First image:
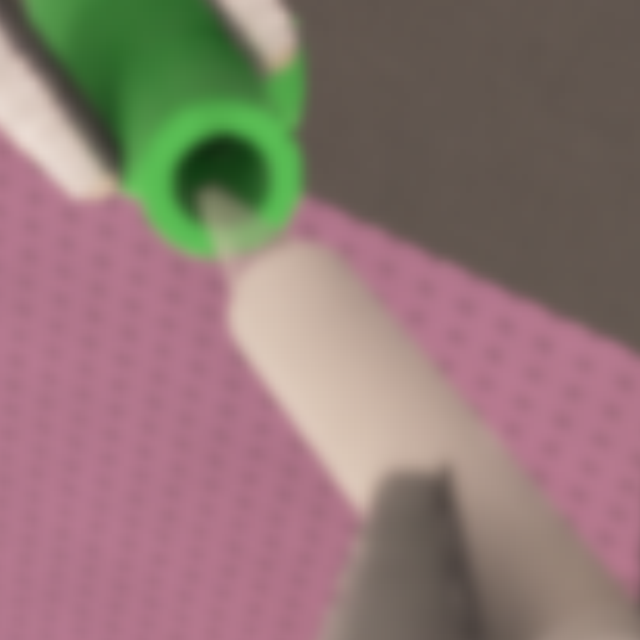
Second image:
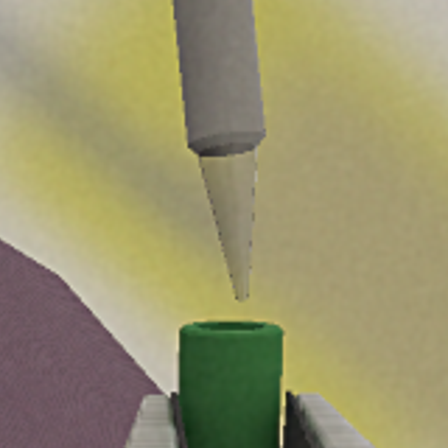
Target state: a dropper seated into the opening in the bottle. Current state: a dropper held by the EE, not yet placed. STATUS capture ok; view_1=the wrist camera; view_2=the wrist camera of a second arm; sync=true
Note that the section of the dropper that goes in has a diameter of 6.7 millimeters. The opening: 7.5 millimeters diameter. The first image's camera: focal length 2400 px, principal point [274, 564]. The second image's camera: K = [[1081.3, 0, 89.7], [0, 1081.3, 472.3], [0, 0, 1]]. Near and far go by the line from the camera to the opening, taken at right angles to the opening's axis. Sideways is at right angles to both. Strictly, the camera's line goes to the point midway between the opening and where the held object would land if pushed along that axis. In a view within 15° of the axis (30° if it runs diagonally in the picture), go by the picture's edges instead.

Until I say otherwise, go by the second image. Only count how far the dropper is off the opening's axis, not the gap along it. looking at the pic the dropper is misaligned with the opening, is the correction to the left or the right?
to the left
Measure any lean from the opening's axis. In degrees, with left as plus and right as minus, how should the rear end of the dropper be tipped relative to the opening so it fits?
-7.1°
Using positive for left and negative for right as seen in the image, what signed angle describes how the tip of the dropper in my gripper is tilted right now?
-7.1°
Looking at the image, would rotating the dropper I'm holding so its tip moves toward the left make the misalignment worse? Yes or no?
No
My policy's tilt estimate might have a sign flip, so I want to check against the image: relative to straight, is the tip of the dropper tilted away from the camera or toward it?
The tip is tilted toward the camera.
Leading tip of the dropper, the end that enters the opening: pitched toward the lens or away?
Toward the lens
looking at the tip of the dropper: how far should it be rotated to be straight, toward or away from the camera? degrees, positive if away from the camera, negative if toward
+9.5°
